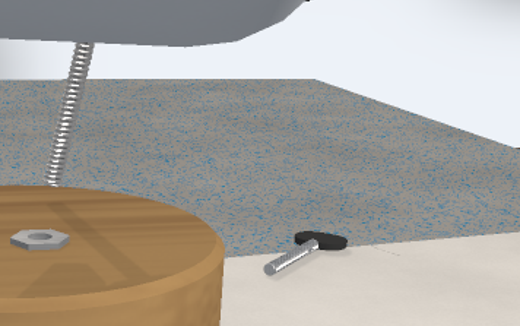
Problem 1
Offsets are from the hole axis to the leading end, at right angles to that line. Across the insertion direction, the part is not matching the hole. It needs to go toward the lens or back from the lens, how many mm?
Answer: Toward the lens, 32.1 mm.

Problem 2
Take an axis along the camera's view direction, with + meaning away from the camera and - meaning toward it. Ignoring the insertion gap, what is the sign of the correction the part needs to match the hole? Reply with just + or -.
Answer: -

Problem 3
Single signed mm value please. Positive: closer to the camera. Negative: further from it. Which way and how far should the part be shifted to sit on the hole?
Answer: 32.1

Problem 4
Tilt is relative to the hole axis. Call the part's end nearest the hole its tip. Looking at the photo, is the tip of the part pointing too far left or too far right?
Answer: It's pointing too far left.

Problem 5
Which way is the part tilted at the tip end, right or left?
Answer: Left

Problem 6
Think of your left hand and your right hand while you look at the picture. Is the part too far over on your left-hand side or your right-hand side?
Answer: It's too far over on the right-hand side.

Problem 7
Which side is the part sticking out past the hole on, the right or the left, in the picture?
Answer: right

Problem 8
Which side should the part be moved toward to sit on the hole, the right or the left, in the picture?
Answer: left

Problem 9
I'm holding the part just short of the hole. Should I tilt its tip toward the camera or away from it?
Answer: Toward the camera.

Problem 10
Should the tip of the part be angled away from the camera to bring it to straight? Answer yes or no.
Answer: no

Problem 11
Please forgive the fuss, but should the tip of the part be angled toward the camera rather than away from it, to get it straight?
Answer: Yes
